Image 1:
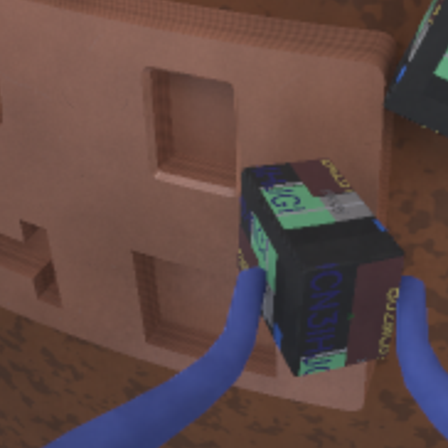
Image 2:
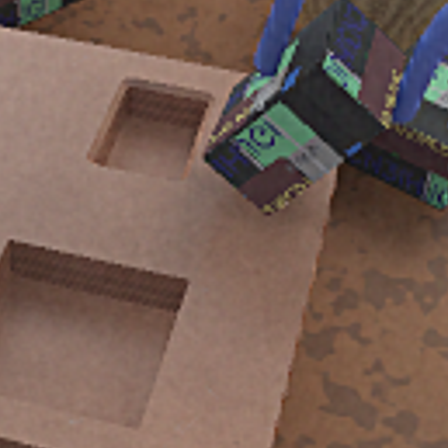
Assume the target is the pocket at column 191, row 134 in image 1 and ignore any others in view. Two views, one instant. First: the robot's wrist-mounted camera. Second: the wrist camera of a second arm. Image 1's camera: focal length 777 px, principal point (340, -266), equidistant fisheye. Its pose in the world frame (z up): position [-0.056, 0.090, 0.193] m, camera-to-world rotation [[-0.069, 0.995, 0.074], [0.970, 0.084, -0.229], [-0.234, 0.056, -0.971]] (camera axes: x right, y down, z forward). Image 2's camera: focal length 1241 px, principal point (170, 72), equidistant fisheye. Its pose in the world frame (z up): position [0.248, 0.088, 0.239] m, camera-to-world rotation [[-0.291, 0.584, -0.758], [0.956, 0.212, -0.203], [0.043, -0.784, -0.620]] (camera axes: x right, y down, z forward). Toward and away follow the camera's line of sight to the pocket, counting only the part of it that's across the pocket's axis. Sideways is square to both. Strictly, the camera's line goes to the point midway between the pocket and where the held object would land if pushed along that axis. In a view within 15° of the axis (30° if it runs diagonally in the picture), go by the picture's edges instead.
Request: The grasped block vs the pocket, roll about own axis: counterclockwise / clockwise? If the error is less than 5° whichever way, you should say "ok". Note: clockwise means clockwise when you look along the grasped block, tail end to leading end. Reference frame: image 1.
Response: ok
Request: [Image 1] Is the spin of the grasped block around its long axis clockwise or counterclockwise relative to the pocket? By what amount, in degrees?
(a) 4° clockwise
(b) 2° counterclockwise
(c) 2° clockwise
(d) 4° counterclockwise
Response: a
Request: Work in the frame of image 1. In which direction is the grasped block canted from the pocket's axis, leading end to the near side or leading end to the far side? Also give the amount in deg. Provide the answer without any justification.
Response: far side, 21°
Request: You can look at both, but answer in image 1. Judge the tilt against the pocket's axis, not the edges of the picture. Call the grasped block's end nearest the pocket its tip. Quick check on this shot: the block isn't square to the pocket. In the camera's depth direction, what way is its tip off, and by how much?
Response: Away from the camera, 21°
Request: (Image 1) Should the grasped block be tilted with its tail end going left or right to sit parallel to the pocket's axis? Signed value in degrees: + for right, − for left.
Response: -30
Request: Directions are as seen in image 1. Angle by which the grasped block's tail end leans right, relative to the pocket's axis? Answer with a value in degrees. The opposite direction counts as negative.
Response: 30
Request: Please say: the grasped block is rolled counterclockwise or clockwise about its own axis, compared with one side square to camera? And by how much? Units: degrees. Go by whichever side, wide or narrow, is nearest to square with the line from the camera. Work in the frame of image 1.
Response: clockwise, 27°
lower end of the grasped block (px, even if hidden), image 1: (282, 215)
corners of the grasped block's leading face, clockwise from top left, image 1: (243, 167), (327, 158), (318, 256), (239, 267)
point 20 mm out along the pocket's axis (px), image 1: (151, 181)
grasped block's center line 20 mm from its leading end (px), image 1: (317, 270)
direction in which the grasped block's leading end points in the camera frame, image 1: [-0.39, -0.02, 0.92]
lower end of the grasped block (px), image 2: (249, 150)
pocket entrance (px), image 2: (152, 127)
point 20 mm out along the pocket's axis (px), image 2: (156, 56)
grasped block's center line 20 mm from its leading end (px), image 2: (314, 99)
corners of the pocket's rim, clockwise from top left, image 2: (128, 80), (210, 96), (180, 177), (92, 159)
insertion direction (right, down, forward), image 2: [-0.04, 0.78, 0.62]
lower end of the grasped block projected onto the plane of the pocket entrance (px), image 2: (246, 179)
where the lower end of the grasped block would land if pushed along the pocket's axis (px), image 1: (294, 192)
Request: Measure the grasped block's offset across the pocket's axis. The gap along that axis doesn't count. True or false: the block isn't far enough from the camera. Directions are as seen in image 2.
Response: True
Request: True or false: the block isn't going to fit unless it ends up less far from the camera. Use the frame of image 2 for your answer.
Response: False
